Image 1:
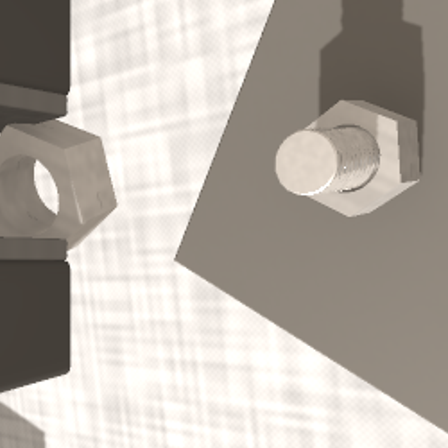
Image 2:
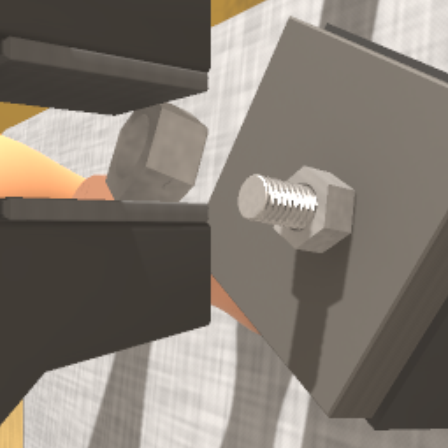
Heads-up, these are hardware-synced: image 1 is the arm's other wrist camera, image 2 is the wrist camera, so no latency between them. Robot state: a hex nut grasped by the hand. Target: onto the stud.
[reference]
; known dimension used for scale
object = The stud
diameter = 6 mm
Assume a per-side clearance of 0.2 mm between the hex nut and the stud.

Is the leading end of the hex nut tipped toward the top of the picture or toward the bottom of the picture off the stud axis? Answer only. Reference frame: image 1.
Up

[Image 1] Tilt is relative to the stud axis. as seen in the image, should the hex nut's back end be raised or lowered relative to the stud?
it should be raised.

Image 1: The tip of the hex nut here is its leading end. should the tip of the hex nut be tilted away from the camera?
no

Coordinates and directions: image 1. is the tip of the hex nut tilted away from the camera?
yes

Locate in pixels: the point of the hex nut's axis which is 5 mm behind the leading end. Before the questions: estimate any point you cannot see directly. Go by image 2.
(132, 147)

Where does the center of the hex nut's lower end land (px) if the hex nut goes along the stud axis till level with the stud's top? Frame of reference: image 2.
(317, 197)

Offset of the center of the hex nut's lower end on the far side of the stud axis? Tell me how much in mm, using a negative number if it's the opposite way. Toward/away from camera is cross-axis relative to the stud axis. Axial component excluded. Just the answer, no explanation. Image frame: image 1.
12

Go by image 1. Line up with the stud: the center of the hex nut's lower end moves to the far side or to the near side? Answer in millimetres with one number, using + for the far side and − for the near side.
-12

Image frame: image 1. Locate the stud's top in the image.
(304, 162)

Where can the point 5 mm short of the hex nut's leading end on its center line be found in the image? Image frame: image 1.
(26, 195)

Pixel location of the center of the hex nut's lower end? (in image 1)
(64, 180)

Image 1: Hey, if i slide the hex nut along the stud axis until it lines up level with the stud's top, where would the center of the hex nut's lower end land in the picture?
(191, 169)

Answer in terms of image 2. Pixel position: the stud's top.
(251, 196)

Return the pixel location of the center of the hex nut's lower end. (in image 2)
(178, 166)

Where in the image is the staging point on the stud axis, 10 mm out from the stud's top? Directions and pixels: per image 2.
(185, 182)

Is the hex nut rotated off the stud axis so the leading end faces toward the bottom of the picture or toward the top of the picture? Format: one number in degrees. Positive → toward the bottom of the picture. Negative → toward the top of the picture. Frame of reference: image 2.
9.1

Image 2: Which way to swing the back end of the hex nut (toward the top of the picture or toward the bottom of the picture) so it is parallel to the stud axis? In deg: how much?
Down, 9.1 degrees
